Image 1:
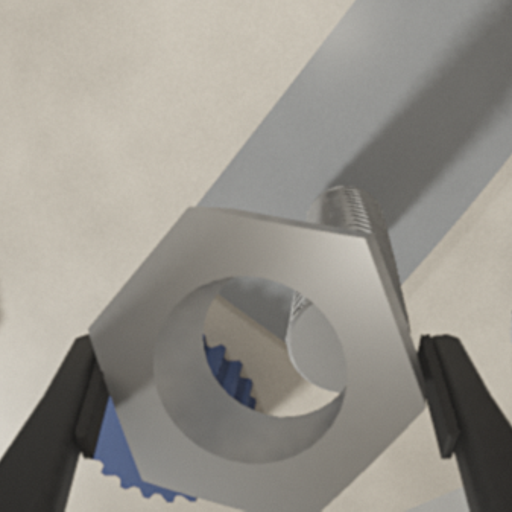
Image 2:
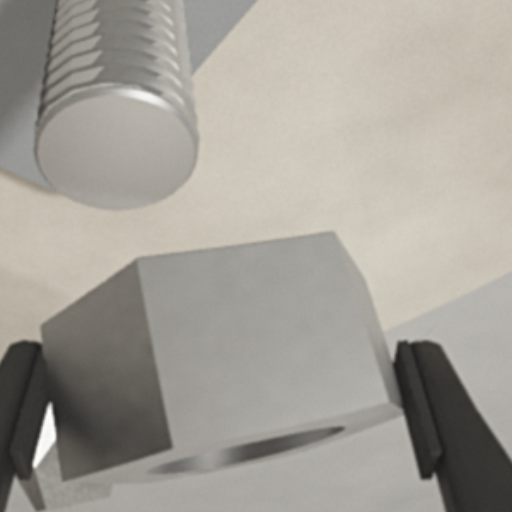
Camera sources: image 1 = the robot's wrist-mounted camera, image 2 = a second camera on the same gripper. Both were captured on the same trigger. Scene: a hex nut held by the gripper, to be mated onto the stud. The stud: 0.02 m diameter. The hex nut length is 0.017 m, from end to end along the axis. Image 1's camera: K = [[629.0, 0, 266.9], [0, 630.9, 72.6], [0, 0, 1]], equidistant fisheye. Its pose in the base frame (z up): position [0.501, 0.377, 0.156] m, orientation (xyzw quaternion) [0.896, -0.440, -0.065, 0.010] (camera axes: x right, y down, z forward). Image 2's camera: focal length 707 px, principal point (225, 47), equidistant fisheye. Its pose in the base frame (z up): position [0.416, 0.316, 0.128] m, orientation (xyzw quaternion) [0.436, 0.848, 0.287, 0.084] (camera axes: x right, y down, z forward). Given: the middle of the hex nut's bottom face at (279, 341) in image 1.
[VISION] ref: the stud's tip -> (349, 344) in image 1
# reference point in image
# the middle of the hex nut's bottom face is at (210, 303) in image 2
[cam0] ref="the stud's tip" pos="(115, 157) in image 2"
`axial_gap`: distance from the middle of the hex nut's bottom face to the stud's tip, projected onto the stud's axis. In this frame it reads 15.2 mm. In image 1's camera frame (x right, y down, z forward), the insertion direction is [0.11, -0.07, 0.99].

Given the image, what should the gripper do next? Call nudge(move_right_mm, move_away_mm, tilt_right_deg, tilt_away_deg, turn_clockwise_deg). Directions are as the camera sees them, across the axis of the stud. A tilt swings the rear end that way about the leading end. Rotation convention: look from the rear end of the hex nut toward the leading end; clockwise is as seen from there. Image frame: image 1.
nudge(9.7, 8.2, 7, 17, 0)
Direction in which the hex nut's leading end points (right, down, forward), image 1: [0.22, 0.22, 0.95]
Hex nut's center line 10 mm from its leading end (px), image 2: (231, 390)
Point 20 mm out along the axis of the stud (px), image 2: (115, 299)
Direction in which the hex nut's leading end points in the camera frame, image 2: [-0.22, -0.76, 0.61]
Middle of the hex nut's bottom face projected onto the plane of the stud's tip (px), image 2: (199, 202)
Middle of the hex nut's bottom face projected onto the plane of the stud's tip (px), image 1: (288, 294)
